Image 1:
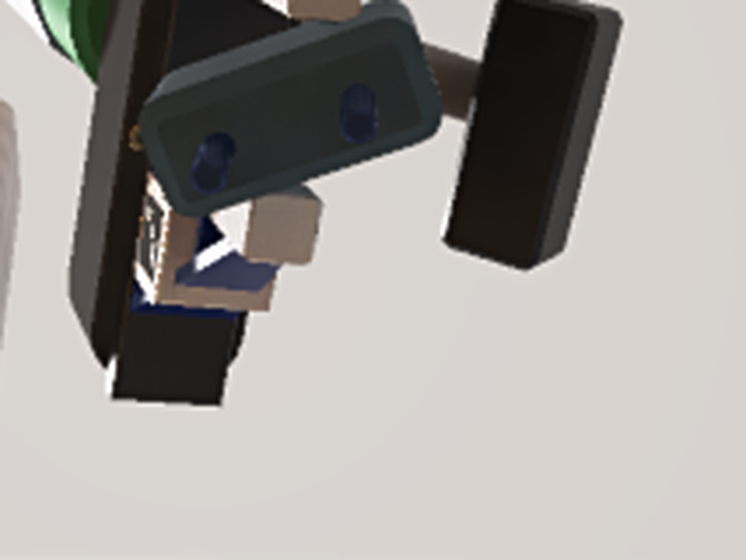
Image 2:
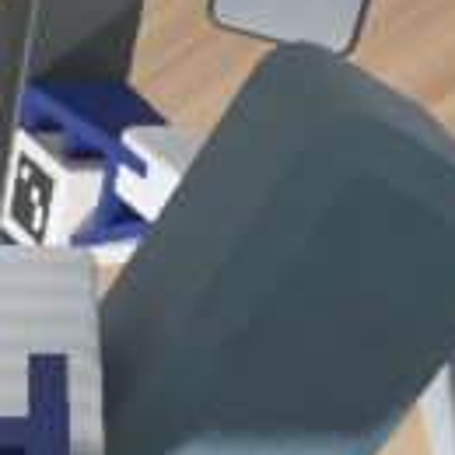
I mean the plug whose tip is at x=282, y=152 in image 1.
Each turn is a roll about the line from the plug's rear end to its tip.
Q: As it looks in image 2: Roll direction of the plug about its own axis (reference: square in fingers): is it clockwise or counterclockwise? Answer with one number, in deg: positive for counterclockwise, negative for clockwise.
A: -30
